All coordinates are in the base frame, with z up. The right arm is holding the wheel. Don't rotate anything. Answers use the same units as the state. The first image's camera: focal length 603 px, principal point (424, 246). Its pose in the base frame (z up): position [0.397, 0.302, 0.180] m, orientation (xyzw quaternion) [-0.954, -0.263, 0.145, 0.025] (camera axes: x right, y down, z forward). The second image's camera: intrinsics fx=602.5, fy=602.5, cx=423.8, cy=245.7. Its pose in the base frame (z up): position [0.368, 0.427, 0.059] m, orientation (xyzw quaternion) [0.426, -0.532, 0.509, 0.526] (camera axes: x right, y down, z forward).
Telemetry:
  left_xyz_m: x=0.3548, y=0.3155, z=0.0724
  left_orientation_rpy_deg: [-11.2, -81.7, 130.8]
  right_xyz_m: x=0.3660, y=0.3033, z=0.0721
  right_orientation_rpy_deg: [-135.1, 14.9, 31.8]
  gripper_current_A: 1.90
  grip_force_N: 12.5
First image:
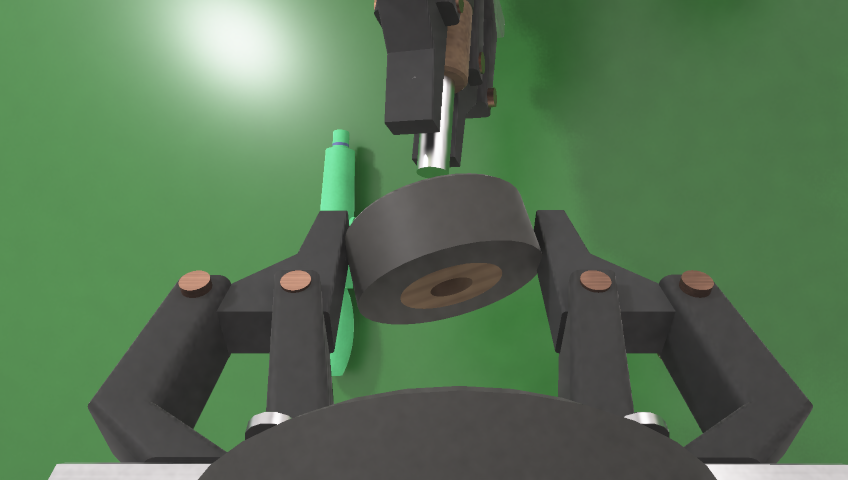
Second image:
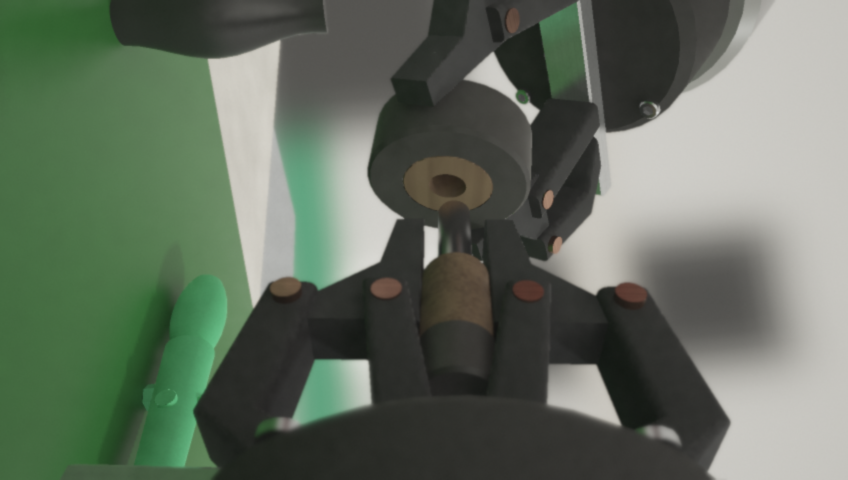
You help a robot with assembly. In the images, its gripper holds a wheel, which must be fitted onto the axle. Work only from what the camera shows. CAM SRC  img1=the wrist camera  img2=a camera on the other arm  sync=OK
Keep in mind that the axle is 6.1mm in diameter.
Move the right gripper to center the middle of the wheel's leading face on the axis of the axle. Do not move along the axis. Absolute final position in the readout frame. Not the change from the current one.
x=0.3655, y=0.3032, z=0.0733
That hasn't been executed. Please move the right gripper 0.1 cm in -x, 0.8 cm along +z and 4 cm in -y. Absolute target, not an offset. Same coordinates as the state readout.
x=0.3650, y=0.2633, z=0.0801
